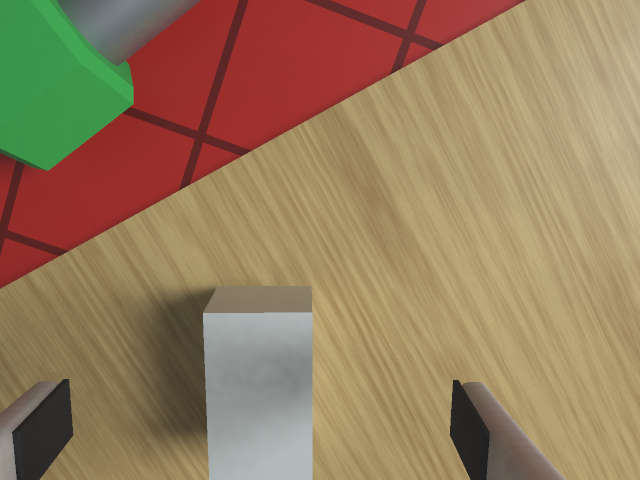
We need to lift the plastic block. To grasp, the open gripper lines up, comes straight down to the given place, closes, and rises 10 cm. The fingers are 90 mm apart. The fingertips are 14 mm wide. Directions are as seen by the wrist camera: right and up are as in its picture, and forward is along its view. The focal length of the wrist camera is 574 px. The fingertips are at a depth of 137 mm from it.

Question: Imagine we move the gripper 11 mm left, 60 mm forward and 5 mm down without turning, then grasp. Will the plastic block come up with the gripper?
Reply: Yes.

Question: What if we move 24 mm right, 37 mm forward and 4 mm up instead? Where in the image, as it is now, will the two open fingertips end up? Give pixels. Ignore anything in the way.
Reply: (204, 358) and (501, 358)

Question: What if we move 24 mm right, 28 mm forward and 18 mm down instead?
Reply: (199, 441) and (513, 441)

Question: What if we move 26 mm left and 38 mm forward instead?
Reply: (38, 370) and (336, 371)

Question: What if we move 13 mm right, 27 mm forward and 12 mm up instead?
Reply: (160, 336) and (475, 337)
